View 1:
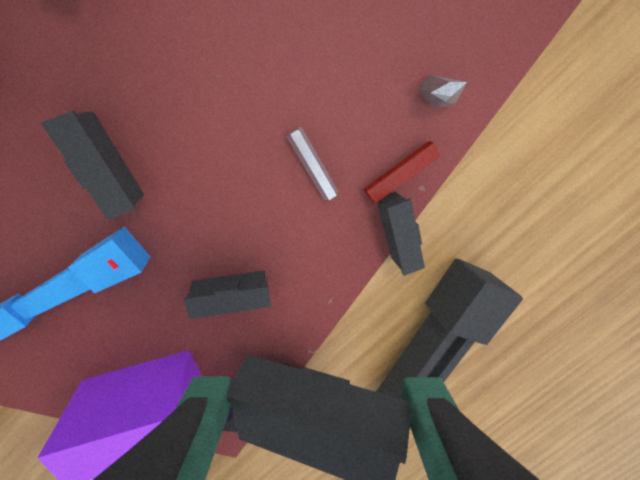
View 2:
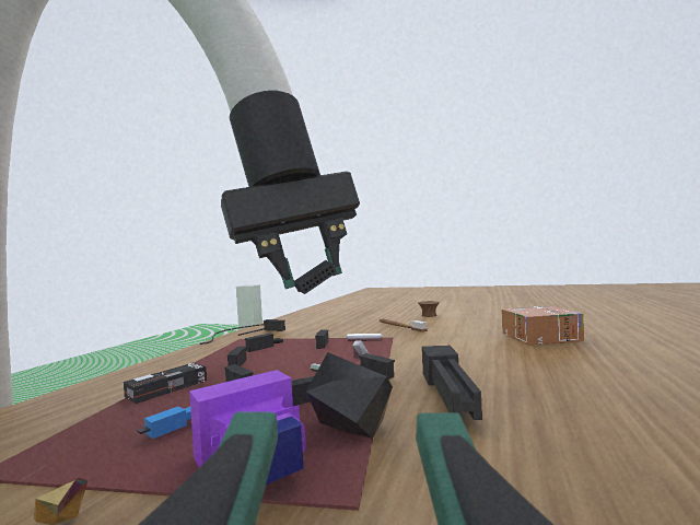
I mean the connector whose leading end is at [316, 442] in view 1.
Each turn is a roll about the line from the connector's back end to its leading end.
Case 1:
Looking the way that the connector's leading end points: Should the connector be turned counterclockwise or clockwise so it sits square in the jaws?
counterclockwise
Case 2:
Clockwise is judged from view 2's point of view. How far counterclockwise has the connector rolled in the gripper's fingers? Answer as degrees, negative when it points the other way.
19
